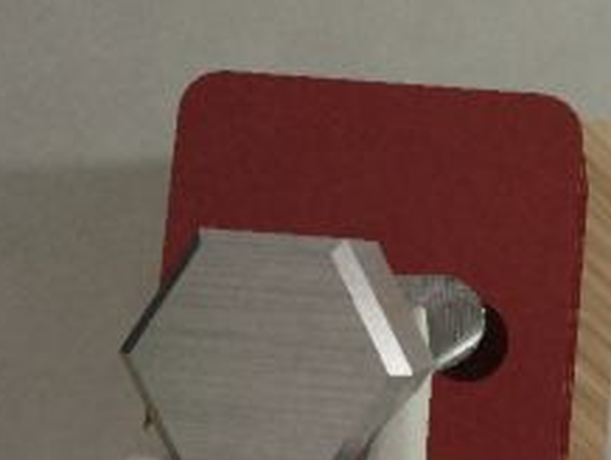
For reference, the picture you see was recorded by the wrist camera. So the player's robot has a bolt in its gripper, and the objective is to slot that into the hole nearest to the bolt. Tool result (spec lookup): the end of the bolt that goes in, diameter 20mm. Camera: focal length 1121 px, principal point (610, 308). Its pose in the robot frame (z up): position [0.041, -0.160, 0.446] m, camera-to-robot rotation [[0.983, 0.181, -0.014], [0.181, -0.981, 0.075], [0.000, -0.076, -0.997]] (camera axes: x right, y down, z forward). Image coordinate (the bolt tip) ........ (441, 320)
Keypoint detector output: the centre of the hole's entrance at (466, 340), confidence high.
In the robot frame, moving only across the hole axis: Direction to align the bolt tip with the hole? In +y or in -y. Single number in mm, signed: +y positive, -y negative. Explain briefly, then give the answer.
Move right ≈ 0.6 mm, along [0.98, 0.18, 0.00]
Move down in the image ≈ 2.8 mm, along [0.18, -0.98, 0.00]
y: 0.6 × 0.18 + 2.8 × -0.98 = -2.6 mm
=> -2.6
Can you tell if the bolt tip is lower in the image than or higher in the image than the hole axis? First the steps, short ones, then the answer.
Tip at (441, 320), hole at (466, 340)
Gap along the axis ≈ 38.2 mm
Pushed straight in, it lands at (464, 329)
Its miss has a component of 11.0 px up in the image
Scale that way ≈ 3.92 px/mm
Offset = 11.0 / 3.92 = 2.8 mm
=> Higher
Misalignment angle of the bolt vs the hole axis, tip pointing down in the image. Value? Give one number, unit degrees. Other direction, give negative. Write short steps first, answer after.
Tip at (441, 320)
50 mm back along its center line: (388, 333)
If it were straight, that would be at (399, 301)
The difference has a component of 31.5 px down in the image
At about 5.66 px/mm, that's 31.5 / 5.66 = 5.6 mm
Its back end leans asin(5.6 / 50) = 6° that way, so its tip points up in the image
=> -6
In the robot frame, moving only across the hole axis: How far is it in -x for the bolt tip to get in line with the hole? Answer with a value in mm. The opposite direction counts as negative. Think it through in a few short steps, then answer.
Move right ≈ 0.6 mm, along [0.98, 0.18, 0.00]
Move down in the image ≈ 2.8 mm, along [0.18, -0.98, 0.00]
x: 0.6 × 0.98 + 2.8 × 0.18 = 1.1 mm
=> -1.1
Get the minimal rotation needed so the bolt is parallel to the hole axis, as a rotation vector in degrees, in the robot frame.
[-7, 1, 0]
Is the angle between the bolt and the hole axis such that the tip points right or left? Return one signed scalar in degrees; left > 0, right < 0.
-2
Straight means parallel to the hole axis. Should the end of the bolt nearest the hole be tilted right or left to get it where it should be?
left
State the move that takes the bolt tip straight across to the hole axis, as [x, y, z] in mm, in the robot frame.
[1.1, -2.7, 0.0]
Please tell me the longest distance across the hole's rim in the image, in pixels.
85 px
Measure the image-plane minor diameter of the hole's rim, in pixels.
83 px
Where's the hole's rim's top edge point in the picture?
(466, 298)
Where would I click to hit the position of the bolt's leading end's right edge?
(482, 320)
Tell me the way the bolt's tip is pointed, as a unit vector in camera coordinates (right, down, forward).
[0.04, -0.04, 1.00]
